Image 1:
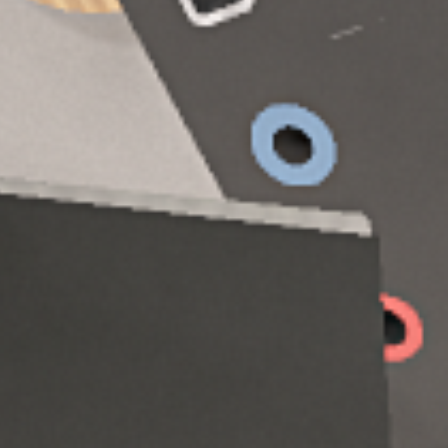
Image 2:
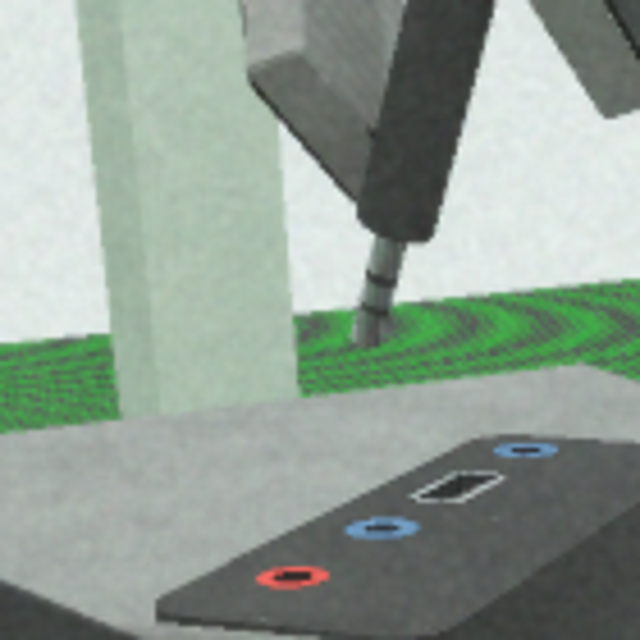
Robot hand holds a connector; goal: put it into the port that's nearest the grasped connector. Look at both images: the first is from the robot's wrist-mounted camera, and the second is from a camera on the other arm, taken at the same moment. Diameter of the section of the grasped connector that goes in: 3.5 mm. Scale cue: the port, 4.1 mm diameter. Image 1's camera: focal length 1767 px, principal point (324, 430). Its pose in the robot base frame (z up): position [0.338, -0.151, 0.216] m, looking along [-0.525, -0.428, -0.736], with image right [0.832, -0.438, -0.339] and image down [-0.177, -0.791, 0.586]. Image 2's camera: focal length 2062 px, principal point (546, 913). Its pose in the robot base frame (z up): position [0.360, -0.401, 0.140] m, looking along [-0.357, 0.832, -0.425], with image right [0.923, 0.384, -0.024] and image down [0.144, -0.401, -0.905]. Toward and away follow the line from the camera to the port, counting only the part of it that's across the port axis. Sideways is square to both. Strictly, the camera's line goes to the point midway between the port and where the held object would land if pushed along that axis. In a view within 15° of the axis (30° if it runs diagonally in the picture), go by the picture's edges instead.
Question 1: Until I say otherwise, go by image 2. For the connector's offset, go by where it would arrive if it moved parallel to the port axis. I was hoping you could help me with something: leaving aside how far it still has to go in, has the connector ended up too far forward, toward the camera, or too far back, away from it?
back
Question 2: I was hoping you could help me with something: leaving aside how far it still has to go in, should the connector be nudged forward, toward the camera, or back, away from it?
forward
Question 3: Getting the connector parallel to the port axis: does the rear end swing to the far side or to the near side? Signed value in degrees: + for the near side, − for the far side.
-18
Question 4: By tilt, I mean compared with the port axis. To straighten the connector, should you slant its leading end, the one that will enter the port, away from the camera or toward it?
toward
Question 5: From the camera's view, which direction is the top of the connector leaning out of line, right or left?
Right
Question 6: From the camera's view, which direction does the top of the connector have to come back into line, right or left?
Left
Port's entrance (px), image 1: (293, 145)
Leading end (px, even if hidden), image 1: (180, 239)
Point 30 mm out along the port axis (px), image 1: (160, 323)
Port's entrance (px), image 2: (381, 528)
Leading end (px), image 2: (365, 343)
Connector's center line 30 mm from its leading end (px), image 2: (432, 74)
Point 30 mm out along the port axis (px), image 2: (365, 248)
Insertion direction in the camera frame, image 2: [0.02, 0.90, 0.42]
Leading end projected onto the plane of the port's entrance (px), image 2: (375, 522)
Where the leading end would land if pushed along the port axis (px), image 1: (265, 130)
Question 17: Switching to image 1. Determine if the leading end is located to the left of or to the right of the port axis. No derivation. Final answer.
Left
